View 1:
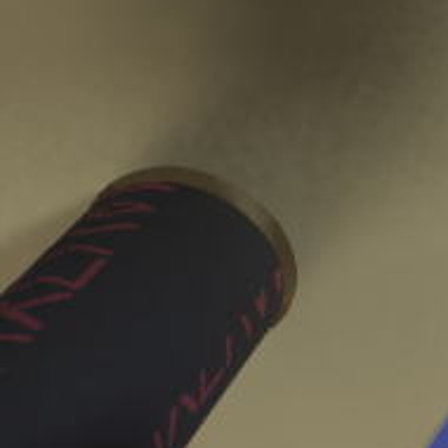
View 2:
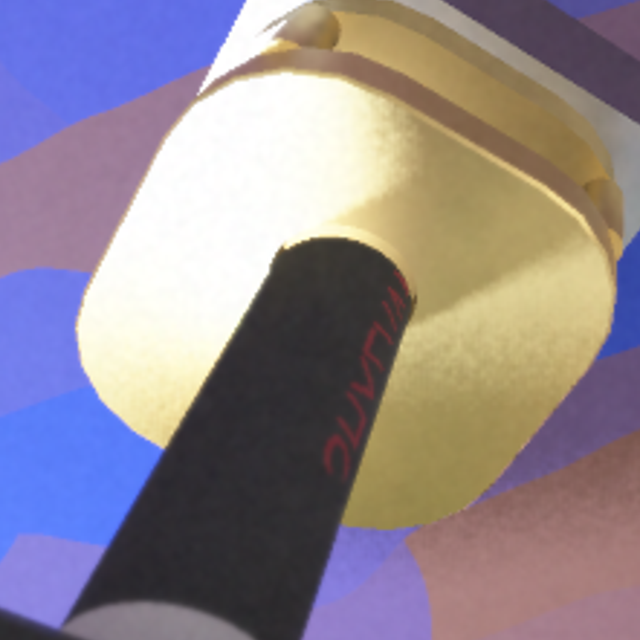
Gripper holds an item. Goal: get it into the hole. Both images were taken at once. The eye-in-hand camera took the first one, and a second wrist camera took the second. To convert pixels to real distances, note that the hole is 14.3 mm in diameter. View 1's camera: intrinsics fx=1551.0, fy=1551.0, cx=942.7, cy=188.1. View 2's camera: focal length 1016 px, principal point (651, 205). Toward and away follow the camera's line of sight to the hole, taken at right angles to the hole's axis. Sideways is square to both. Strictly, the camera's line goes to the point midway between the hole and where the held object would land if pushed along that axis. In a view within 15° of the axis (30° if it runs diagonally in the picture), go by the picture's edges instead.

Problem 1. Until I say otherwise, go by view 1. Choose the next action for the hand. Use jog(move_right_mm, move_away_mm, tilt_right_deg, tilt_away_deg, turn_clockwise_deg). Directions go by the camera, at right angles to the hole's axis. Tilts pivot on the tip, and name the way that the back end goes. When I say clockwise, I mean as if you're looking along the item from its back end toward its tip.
jog(0.0, 0.0, 0, 0, 0)
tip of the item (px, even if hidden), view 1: (189, 261)
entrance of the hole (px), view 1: (190, 260)
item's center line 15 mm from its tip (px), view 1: (81, 387)
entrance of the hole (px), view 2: (342, 288)
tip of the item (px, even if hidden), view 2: (342, 289)
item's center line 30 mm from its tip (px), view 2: (237, 522)
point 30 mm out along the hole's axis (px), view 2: (237, 521)
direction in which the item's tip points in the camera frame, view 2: [-0.02, -0.48, 0.88]
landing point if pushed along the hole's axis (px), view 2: (343, 288)
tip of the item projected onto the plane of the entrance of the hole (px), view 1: (190, 260)
